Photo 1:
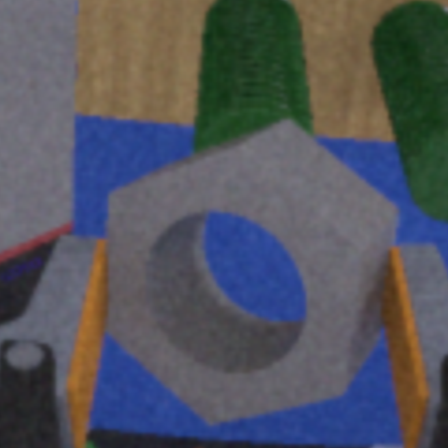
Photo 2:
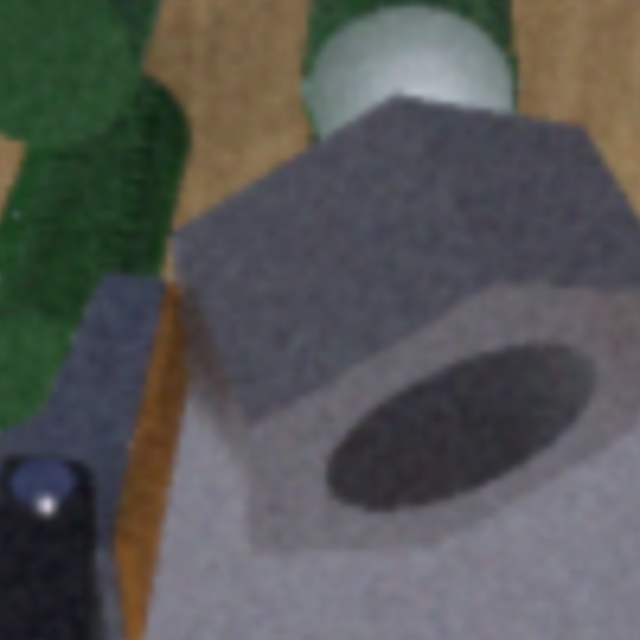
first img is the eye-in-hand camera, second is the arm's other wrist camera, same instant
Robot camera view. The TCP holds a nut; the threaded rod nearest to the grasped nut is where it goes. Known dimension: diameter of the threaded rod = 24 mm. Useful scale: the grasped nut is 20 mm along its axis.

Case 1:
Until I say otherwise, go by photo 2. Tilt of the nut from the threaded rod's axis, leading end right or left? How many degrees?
left, 23 deg
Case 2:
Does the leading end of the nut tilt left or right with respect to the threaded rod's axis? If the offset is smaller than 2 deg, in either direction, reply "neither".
left
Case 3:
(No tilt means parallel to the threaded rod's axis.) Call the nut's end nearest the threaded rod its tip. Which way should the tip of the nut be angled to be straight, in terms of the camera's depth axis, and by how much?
Away from the camera, 18°
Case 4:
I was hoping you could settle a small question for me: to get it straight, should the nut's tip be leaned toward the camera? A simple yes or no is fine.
No
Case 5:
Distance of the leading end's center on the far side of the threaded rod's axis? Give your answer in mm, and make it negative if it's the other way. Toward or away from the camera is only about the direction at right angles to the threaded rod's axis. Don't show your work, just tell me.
0.6
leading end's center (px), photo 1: (274,250)
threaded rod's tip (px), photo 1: (254,163)
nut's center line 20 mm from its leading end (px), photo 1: (223,293)
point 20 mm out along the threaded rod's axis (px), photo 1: (255,228)
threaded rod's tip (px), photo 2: (410,96)
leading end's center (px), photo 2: (376,251)
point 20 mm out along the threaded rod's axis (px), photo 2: (409,205)
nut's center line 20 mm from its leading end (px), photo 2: (462,428)
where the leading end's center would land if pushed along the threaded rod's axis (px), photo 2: (382,101)
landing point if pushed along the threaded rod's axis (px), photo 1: (270,160)
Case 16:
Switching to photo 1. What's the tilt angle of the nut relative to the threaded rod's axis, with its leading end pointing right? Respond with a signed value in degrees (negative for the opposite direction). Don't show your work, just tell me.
22
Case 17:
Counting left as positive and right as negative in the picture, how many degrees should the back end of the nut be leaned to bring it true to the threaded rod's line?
-22°
